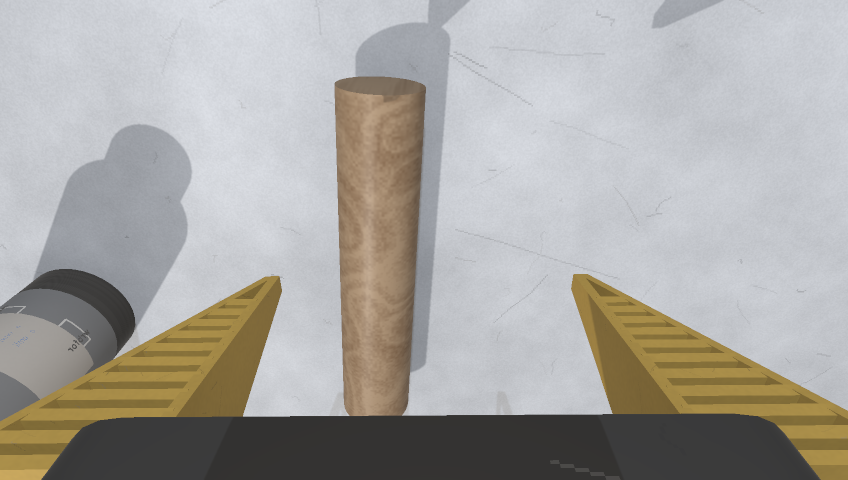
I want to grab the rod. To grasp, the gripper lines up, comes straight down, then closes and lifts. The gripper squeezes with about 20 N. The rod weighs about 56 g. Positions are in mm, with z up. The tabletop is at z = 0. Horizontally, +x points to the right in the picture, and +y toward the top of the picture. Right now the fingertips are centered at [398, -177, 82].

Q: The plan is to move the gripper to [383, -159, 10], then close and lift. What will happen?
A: It's held firmly, and lifts cleanly.

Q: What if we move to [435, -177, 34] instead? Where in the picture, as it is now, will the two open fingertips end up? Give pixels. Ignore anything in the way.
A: [435, 199] and [648, 198]
